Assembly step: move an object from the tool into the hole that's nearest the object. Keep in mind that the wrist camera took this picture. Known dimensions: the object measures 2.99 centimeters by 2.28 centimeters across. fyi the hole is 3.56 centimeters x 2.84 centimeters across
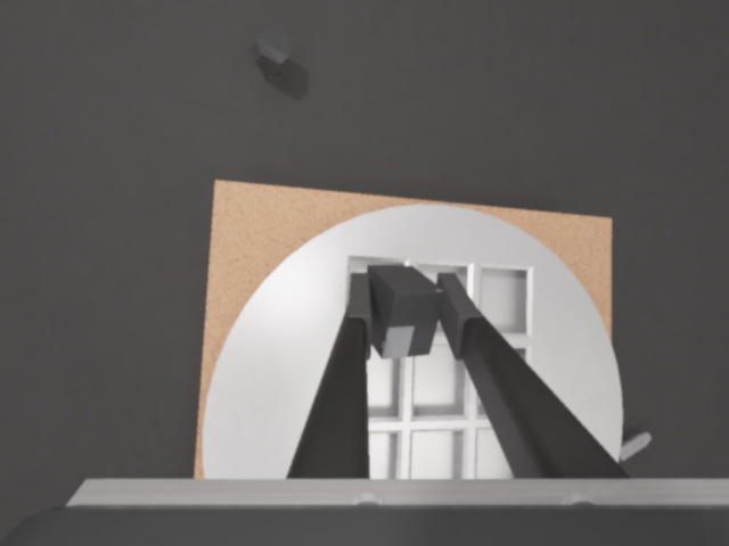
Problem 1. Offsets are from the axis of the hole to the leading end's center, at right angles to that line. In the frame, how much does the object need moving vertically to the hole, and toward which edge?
1.1 mm, toward the bottom edge
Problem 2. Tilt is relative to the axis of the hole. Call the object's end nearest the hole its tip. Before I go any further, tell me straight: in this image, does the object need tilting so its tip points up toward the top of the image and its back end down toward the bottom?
No
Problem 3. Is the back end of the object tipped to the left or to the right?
right
